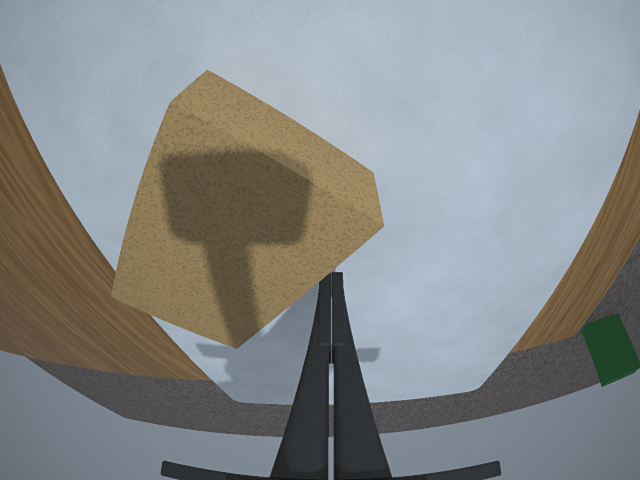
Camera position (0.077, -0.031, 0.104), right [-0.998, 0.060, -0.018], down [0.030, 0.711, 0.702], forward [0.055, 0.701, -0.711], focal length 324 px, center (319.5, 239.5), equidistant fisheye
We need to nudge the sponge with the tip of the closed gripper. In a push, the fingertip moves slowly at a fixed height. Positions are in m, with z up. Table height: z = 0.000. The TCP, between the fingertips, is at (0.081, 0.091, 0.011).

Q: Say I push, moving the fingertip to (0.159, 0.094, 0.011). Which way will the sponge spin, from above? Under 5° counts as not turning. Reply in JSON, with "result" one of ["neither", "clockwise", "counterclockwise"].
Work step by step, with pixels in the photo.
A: The push goes from (331, 284) to (182, 288).
In the photo, it goes mostly left.
The center of mass is at (219, 242). Projected to the push's height, it's at (222, 234).
The push's line passes below the center of mass.
Pushing left, below the center of mass, turns it clockwise.
Answer: {"result": "clockwise"}

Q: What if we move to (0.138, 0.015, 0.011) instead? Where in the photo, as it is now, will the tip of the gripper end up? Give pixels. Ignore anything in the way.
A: (160, 151)

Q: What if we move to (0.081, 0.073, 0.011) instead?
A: (329, 258)

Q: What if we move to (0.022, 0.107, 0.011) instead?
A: (444, 298)
